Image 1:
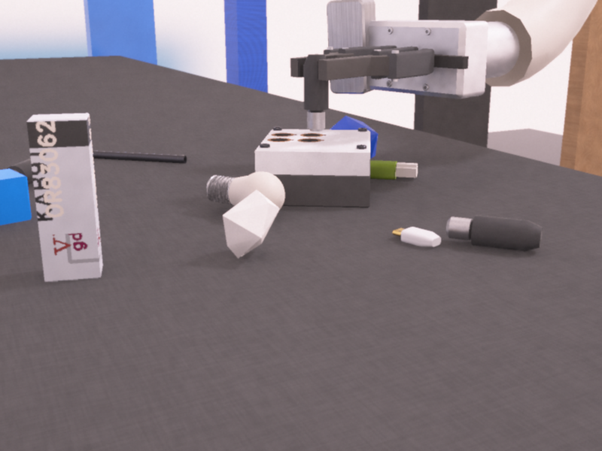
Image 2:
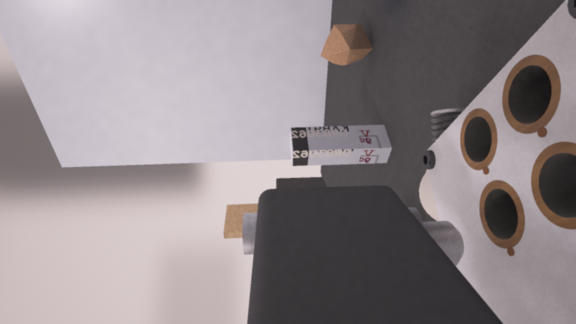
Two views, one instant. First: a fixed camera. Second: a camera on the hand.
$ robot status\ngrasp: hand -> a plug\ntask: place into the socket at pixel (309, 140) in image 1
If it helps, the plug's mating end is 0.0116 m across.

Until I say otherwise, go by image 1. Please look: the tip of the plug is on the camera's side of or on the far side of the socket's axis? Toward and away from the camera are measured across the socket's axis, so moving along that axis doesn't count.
camera's side
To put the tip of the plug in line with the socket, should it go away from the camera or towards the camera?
away
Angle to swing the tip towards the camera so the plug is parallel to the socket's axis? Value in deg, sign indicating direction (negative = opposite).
0
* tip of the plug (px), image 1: (316, 130)
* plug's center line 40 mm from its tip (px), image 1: (316, 67)
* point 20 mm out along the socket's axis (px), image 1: (309, 110)
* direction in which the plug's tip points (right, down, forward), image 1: [0.00, 0.96, 0.29]
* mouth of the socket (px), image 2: (500, 213)
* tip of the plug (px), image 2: (455, 243)
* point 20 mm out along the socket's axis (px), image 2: (418, 217)
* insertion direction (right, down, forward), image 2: [1.00, -0.03, 0.05]
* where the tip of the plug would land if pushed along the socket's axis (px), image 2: (485, 241)
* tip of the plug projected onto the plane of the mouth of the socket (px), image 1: (316, 142)
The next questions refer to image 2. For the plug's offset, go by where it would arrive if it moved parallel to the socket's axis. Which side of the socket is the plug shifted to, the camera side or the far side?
The far side, 7.7 mm.
